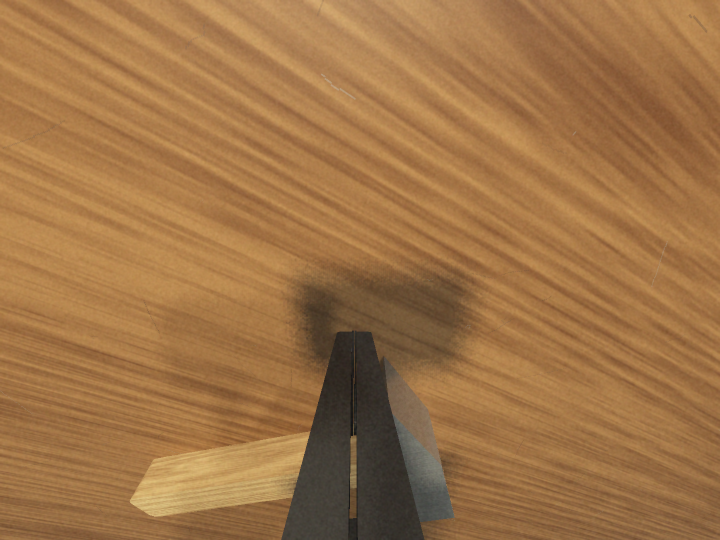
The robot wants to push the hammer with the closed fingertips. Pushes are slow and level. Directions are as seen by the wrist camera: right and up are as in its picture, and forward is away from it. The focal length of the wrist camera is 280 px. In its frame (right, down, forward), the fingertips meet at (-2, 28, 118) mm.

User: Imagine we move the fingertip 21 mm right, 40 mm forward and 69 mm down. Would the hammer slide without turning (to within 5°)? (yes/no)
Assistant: no

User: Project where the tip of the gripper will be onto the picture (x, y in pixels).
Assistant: (392, 440)
